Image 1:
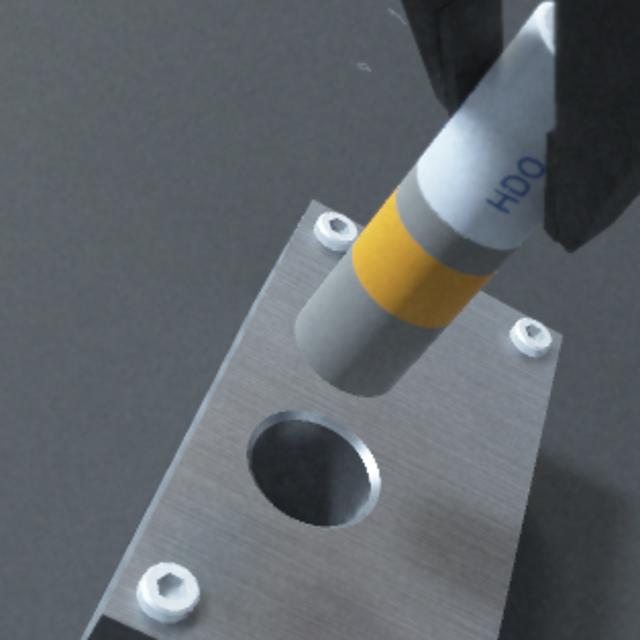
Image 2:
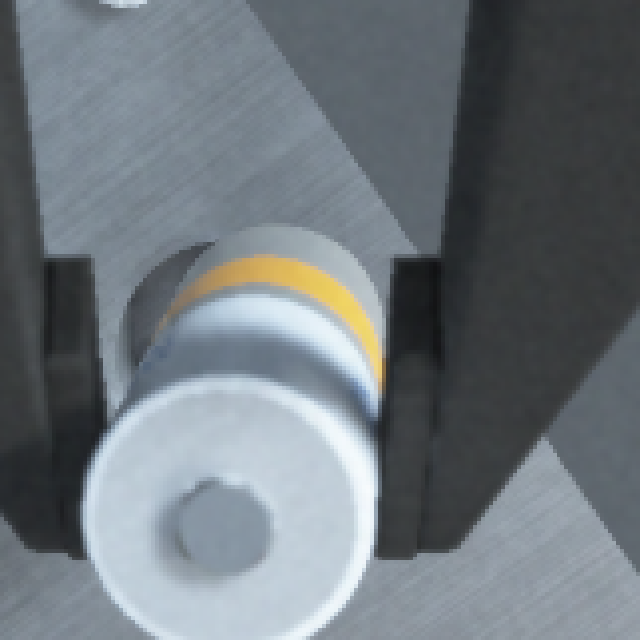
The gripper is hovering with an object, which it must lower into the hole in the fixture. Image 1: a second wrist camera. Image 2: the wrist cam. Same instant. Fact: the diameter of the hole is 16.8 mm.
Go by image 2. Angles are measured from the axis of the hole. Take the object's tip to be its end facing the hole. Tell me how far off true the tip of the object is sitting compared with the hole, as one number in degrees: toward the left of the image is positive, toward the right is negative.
-3.3°
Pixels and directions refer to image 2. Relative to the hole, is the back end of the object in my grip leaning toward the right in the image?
No
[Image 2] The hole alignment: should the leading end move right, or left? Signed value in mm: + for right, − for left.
-3.5
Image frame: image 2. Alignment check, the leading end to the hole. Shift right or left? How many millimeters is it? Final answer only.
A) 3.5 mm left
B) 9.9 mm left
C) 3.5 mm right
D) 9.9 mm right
A
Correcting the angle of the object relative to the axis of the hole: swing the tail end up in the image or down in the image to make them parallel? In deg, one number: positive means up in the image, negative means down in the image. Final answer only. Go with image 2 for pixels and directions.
4.8
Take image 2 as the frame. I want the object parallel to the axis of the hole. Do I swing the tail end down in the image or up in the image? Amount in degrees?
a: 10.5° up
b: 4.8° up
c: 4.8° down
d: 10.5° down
b
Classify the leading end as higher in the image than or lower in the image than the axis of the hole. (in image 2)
Higher
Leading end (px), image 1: (346, 350)
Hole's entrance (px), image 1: (314, 467)
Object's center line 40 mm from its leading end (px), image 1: (539, 120)
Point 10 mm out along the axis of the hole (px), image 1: (345, 423)
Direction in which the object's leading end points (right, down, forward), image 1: [-0.57, 0.60, 0.56]
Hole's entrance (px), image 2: (227, 355)
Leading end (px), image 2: (276, 332)
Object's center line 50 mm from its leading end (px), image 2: (226, 521)
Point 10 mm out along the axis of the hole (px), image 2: (225, 370)
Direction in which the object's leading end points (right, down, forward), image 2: [0.06, -0.36, 0.93]
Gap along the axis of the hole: 22.4 mm
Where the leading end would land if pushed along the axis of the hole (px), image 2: (274, 301)
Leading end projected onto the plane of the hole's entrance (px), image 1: (276, 456)
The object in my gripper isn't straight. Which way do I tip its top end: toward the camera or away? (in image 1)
Toward the camera.
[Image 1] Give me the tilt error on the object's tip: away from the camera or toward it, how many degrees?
Toward the camera, 2.8°
